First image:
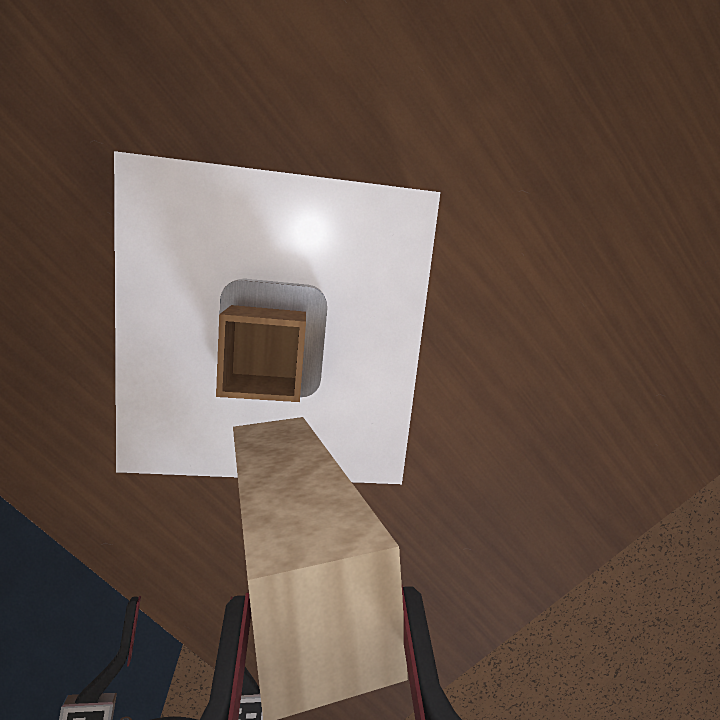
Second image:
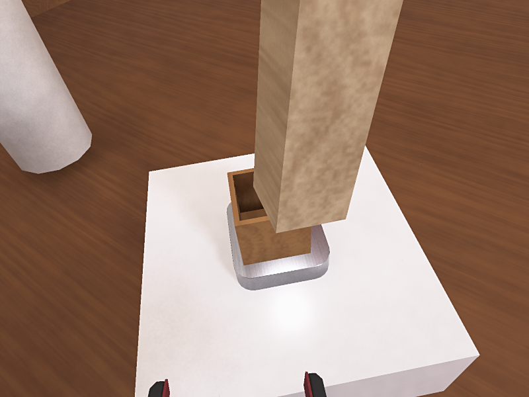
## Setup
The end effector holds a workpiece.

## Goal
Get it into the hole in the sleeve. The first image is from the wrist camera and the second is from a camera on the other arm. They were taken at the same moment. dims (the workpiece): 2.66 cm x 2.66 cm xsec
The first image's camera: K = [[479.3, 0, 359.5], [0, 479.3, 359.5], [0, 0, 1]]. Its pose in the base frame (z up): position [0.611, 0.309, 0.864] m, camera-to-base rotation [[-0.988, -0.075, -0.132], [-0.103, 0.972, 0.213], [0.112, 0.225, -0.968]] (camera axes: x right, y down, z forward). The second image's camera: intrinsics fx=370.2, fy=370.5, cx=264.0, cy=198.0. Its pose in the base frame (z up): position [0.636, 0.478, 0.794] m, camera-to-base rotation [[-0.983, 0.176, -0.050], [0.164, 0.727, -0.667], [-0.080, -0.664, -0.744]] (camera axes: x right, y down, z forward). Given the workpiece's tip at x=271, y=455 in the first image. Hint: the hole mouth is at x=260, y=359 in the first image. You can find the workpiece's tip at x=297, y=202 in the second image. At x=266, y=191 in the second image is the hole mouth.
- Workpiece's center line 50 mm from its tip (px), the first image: x=289, y=507
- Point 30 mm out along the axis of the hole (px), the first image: x=253, y=378
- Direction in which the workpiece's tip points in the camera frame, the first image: [-0.28, -0.11, 0.95]
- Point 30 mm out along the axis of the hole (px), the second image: x=261, y=142
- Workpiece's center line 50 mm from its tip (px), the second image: x=316, y=70
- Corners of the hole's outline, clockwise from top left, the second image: x=232, y=175, x=290, y=164, x=304, y=209, x=239, y=220
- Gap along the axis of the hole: 25 mm
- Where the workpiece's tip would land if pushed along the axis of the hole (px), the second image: x=298, y=240
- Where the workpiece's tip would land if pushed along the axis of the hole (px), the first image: x=275, y=431

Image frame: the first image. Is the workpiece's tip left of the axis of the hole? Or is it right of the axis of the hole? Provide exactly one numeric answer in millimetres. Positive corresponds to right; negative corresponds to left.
13

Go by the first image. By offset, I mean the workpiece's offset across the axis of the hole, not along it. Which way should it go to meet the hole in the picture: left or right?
Left

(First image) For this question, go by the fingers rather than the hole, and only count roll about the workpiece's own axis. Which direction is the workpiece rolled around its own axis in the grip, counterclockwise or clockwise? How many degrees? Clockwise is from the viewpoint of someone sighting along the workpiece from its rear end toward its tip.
Counterclockwise, 4 deg

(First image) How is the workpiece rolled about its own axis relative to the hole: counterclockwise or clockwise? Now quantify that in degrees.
Counterclockwise, 9 deg

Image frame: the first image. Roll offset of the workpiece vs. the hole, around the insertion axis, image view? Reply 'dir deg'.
ccw 9

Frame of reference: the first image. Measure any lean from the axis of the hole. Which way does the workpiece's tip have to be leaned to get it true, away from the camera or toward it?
Toward

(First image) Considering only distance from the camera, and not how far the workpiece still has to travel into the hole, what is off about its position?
It is too far from the camera

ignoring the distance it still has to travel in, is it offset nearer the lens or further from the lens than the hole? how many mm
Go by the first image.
further from the lens, 30 mm

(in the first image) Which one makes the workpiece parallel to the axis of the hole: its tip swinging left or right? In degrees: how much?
Right, 8 deg

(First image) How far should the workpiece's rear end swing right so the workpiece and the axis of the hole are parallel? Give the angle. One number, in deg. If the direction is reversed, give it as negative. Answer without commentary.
-8
